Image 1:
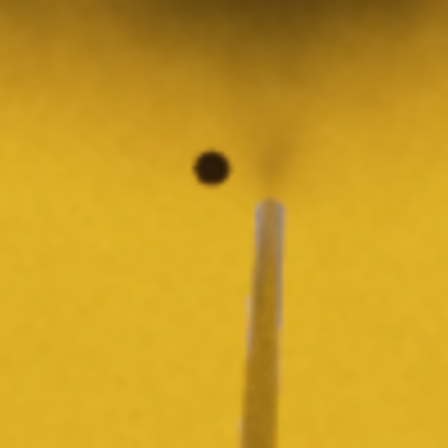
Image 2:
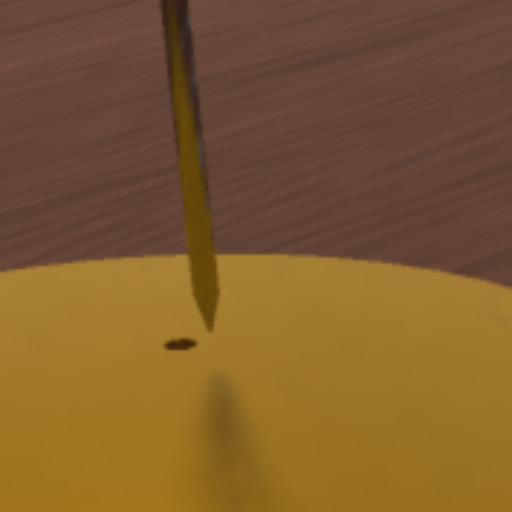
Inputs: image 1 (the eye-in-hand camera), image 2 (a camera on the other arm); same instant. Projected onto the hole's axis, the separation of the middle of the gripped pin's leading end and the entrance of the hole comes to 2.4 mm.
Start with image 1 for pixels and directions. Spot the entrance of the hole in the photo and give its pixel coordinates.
(211, 168)

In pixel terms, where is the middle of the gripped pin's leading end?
(271, 198)

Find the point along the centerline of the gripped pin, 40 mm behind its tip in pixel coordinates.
(260, 397)

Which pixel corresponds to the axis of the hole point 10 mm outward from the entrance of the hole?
(206, 202)

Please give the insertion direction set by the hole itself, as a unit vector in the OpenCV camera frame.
[0.00, -0.26, 0.97]

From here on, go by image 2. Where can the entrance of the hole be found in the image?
(180, 344)

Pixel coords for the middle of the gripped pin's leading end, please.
(210, 331)

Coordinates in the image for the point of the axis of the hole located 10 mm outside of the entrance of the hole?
(170, 232)

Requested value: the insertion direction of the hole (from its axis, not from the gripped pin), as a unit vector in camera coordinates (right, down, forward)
[0.07, 0.94, 0.33]

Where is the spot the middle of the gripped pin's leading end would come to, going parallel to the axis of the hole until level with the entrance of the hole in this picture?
(212, 359)

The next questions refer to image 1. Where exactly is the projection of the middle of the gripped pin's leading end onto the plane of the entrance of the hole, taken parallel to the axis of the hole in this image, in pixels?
(271, 190)

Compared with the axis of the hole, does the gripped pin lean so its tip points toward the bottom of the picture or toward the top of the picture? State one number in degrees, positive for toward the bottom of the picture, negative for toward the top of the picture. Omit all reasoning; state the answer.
-2.4

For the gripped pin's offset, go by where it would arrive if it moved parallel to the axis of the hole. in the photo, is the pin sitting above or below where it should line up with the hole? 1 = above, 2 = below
2

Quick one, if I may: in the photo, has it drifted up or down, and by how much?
Down, 1.8 mm
